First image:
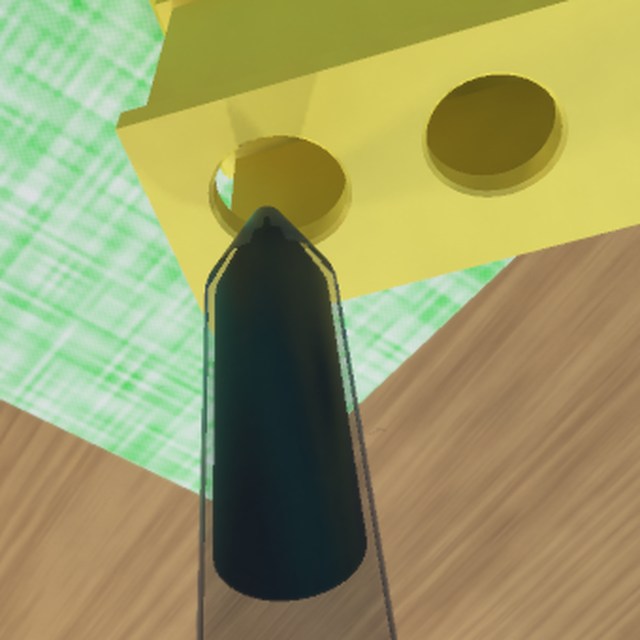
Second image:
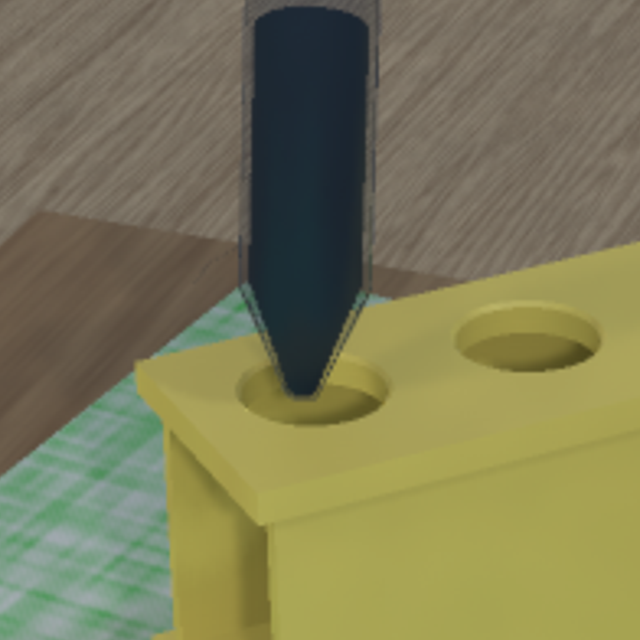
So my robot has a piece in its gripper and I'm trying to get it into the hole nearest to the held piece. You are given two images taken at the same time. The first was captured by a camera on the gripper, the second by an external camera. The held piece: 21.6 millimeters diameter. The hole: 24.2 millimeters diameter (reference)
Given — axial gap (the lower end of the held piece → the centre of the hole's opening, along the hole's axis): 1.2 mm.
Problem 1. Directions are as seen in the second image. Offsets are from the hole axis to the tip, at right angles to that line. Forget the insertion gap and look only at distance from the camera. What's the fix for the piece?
Move it away from the camera.
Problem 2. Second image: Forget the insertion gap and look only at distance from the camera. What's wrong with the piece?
Too close to the camera.
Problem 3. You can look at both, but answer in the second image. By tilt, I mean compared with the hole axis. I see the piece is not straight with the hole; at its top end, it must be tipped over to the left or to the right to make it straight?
It must be tipped to the left.
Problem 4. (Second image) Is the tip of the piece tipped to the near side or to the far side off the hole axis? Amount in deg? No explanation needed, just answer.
near side, 1 deg
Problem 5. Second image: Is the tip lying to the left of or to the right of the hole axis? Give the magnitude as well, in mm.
left, 2.1 mm
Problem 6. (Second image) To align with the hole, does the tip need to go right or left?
right
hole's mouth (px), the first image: [280, 195]
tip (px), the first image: [266, 218]
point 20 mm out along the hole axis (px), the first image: [279, 269]
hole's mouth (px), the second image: [314, 387]
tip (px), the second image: [301, 394]
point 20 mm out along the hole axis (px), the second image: [309, 277]
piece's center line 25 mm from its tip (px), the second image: [305, 254]
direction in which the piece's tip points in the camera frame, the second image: [0.00, 0.96, 0.27]
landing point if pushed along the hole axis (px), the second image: [302, 401]
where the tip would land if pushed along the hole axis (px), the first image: [266, 214]
